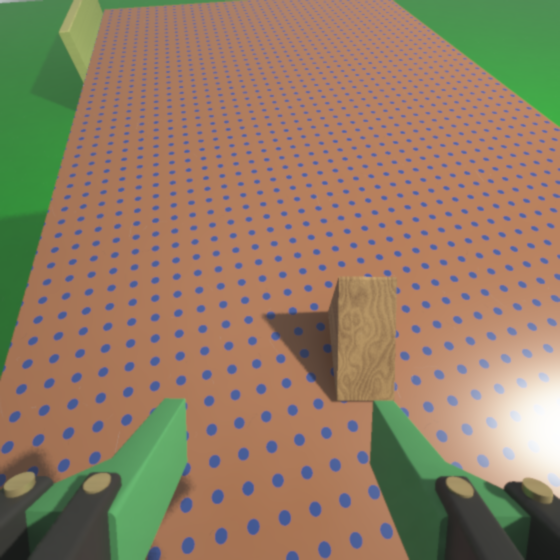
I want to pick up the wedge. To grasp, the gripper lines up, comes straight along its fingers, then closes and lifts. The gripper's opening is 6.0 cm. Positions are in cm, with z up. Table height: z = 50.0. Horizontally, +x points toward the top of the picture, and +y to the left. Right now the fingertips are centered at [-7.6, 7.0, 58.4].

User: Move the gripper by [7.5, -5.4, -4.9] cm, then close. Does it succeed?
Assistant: Yes.
